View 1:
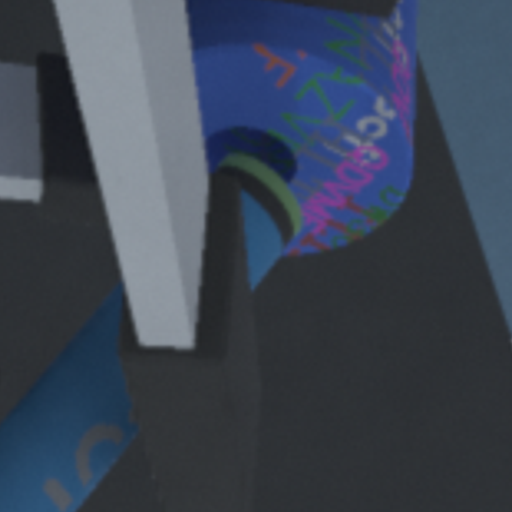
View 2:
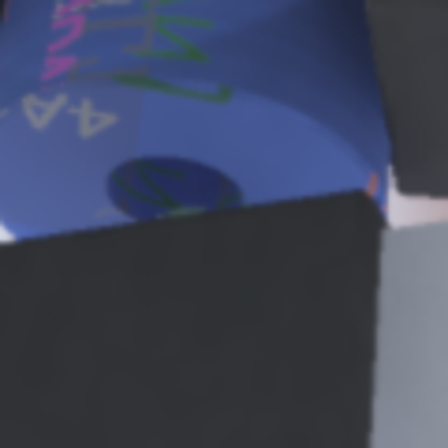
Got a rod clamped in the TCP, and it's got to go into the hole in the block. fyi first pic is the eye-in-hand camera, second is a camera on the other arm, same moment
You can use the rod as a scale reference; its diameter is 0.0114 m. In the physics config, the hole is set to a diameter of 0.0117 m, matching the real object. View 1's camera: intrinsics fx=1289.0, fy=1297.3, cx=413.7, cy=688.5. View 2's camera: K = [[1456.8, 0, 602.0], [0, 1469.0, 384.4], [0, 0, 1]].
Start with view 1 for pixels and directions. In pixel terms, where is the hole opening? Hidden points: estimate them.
(247, 162)

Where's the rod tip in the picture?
(261, 196)

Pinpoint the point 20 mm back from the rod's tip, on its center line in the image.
(160, 319)

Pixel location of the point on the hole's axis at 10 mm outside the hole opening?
(242, 233)

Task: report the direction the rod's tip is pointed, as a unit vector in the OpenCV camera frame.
[0.53, -0.79, 0.30]

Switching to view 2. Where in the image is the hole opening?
(175, 195)

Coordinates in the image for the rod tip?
(203, 269)

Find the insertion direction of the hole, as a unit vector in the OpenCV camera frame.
[-0.03, -0.89, 0.45]

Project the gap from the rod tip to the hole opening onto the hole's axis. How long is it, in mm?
6.4 mm

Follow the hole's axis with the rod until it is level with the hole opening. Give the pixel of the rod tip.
(210, 205)

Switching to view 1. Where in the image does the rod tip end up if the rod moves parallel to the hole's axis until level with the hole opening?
(265, 150)

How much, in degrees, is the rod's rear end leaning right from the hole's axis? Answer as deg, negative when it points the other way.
-30

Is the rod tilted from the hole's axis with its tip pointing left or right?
right

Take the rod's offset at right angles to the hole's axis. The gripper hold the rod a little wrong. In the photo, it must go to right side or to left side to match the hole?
Left side

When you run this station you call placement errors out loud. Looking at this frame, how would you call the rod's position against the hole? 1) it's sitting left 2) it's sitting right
2

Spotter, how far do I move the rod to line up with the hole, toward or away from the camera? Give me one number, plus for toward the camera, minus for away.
-2.4 mm

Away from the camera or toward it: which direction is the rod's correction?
Away from the camera.

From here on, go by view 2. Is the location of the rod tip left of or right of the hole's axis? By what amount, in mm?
3.0 mm right

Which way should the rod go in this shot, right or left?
It should go left.
